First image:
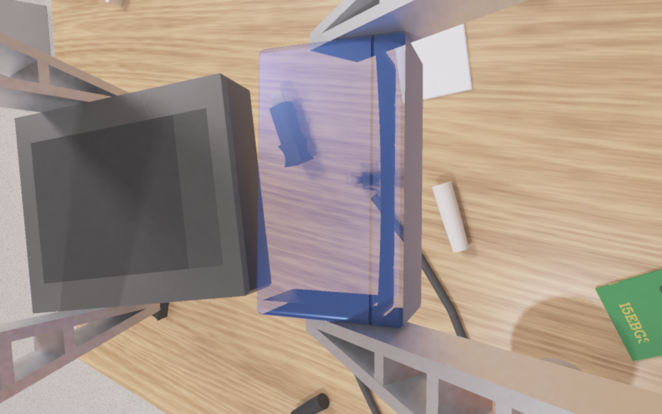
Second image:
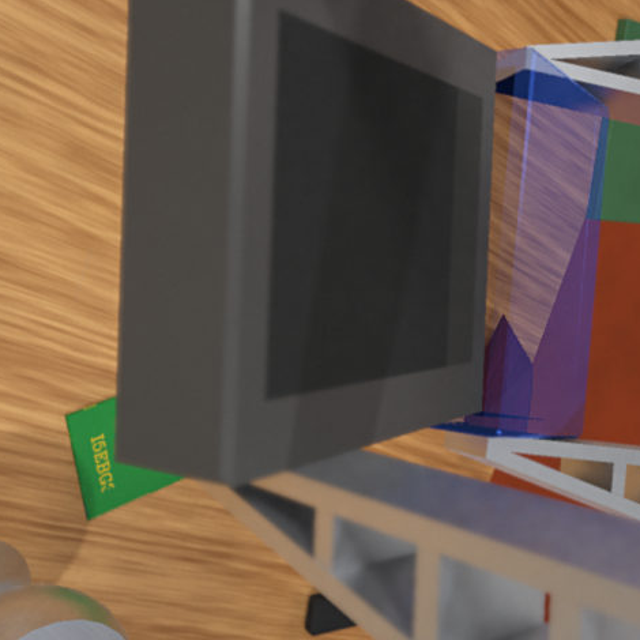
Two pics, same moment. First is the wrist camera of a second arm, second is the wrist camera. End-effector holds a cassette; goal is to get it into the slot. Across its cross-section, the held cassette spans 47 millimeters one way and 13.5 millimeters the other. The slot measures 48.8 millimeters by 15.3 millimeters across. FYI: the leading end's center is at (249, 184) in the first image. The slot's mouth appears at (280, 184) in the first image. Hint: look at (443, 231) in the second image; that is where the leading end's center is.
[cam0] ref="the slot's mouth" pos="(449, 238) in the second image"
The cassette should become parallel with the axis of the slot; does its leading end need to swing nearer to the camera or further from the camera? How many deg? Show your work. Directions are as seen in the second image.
Leading end at (443, 231)
50 mm back along its center line: (222, 207)
If it were straight, that would be at (188, 139)
The difference has a component of 49.6 px nearer to the camera
At about 7.55 px/mm, that's 49.6 / 7.55 = 6.6 mm
Its tail end leans asin(6.6 / 50) = 8° that way, so its leading end points further from the camera
=> 8 deg nearer

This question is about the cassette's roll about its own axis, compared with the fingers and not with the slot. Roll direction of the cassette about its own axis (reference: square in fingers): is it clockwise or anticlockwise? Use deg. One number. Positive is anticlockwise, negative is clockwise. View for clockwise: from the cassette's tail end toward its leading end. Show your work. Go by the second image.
Across its leading end, its midline runs from (436, 398) to (450, 63)
Square in the fingers, that would run from (436, 398) to (450, 63)
So it's rolled about 0°
=> 0

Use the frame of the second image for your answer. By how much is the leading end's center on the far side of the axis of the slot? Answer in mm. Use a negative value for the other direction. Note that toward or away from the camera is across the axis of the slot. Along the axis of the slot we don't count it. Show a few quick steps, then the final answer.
The second image: leading end at (443, 231), slot at (449, 238)
The first image: leading end at (249, 184), slot at (280, 184)
Let g be the gap along the axis, d the offset away from the second image's camera, and s the offset downward in the second image
s ≈ -0.6 mm
In the second image it looks 1.1 mm out along the axis: 0.5 g + 0.87 d = 1.1
In the first image it looks 6.7 mm out along the axis: 0.89 g - 0.44 d - 0.11 s = 6.7
Solving: g = 6.3 mm, d = -2.4 mm
=> -2.4

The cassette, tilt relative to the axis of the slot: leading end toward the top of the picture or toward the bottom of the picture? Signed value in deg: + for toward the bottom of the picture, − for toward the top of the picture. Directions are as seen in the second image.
-6
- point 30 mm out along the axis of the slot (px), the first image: (170, 185)
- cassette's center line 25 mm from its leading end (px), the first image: (153, 199)
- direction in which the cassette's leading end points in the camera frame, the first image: [0.96, -0.12, -0.26]
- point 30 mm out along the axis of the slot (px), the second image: (328, 195)
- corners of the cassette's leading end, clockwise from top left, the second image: (409, 67), (492, 59), (478, 403), (397, 393)
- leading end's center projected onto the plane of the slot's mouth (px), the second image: (464, 239)
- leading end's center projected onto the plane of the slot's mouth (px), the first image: (275, 184)

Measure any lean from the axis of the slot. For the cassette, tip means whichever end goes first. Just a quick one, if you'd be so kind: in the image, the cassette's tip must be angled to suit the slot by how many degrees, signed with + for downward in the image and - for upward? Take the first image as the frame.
+7°

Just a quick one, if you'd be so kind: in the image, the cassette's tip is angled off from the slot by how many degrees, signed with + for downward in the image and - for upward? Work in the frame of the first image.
-7°
